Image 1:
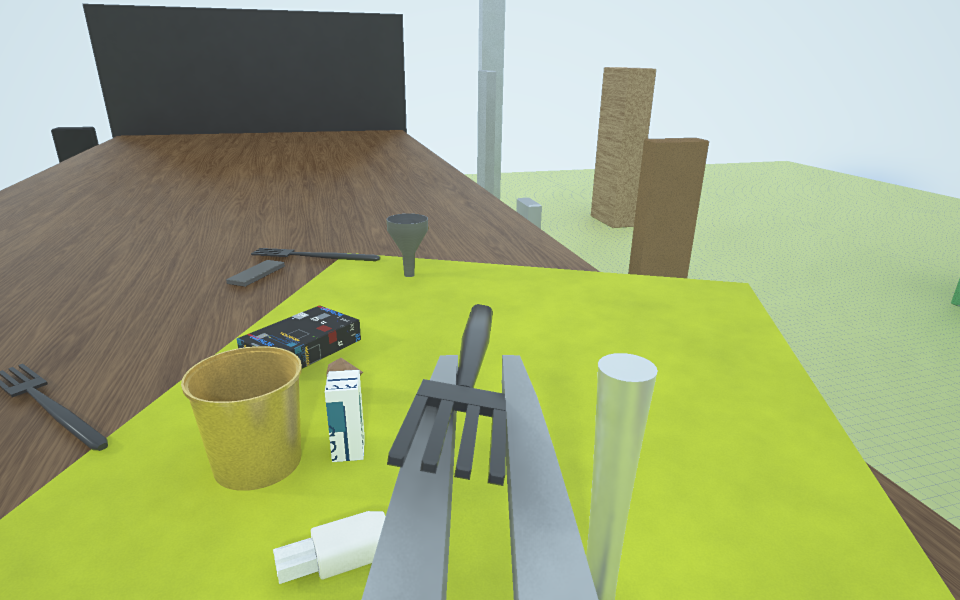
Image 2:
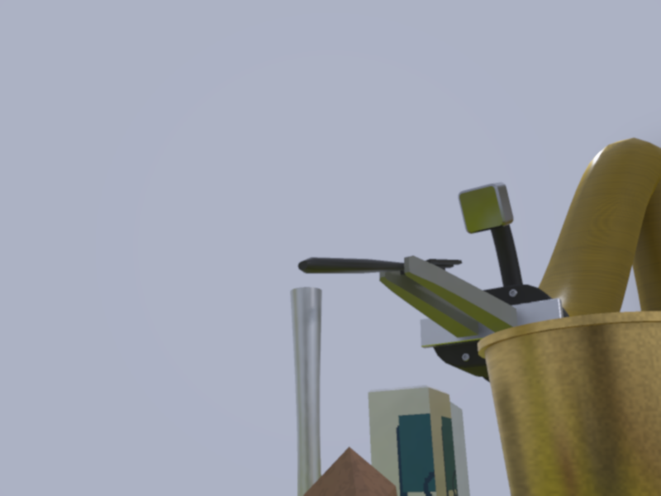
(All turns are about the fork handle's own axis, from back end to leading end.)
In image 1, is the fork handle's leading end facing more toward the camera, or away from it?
Away
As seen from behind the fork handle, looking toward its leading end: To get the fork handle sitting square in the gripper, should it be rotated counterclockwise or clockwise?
Counterclockwise
